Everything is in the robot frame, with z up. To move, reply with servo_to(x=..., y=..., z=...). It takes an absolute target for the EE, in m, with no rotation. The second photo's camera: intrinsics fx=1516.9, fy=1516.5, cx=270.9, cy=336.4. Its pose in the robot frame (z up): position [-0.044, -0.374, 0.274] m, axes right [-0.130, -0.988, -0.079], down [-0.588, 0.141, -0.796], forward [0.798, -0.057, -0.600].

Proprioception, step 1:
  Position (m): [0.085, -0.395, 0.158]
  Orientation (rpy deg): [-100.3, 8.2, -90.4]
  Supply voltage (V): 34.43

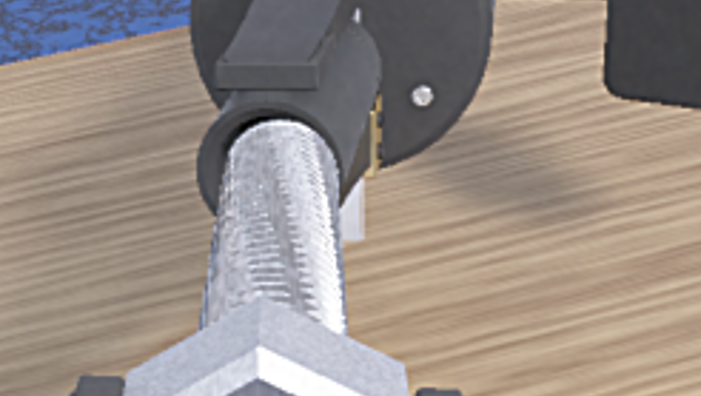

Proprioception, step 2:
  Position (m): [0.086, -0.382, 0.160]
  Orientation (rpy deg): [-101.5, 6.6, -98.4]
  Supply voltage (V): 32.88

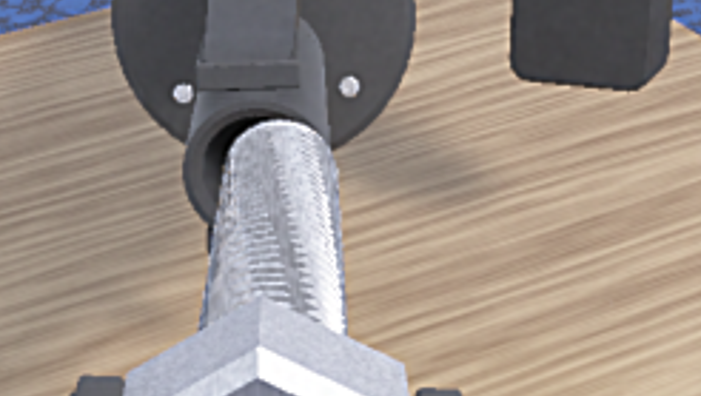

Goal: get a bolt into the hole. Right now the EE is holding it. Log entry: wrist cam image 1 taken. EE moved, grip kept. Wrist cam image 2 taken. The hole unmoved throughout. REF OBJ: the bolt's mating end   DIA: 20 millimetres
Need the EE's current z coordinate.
0.160 m

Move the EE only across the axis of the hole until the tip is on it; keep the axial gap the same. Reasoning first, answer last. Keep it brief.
Now at [0.086, -0.382, 0.160]
Move by [0.000, 0.005, -0.005]
x: 0.086 + 0.000 = 0.086
y: -0.382 + 0.005 = -0.377
z: 0.160 - 0.005 = 0.155
=> servo_to(x=0.086, y=-0.377, z=0.155)

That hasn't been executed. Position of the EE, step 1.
[0.085, -0.395, 0.158]
